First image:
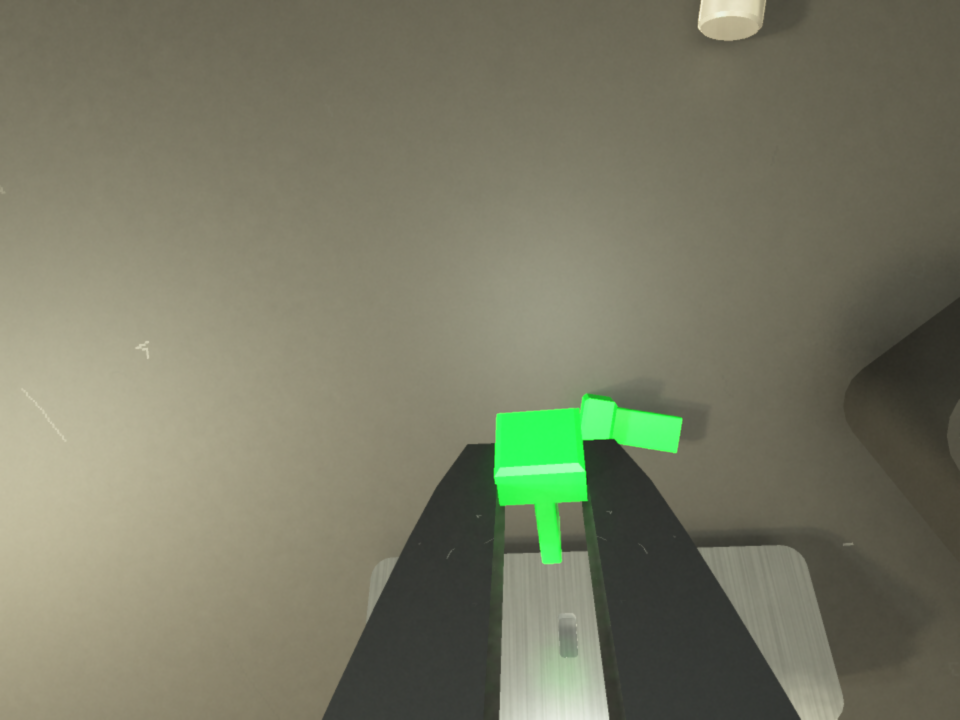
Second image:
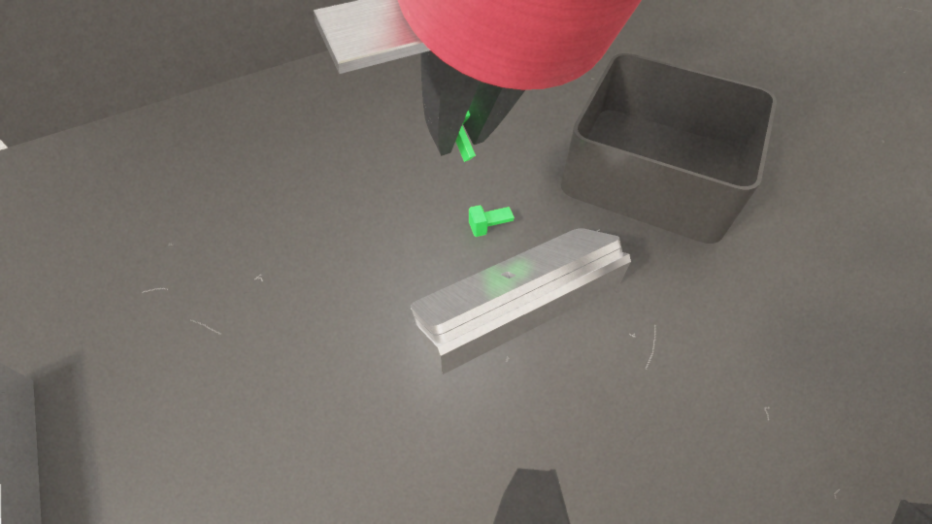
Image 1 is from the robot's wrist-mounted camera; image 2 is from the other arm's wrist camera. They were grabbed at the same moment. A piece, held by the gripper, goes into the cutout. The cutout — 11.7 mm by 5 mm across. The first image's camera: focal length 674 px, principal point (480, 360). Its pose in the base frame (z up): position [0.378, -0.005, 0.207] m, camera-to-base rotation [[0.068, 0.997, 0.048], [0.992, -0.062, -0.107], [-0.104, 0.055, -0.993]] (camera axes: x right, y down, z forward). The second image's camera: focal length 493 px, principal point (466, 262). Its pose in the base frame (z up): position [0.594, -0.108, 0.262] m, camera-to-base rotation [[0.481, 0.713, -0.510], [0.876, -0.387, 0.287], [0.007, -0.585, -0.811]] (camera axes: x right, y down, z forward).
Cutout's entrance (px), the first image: (567, 635)
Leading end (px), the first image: (551, 540)
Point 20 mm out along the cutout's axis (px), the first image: (566, 615)
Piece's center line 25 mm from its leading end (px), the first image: (539, 450)
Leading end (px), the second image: (469, 158)
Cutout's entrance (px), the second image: (508, 274)
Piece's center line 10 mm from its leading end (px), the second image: (462, 141)
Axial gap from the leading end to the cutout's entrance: 71 mm
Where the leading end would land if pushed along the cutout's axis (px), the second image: (505, 275)
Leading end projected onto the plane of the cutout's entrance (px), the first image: (560, 633)
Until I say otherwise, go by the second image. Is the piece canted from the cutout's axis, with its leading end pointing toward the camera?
Yes
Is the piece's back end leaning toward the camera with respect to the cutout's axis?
No
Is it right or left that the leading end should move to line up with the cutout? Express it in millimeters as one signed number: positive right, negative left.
2
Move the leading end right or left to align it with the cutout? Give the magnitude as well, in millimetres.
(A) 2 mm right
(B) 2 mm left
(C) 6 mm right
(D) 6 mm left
A
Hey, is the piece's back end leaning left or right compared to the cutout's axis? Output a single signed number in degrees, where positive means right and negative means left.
-7
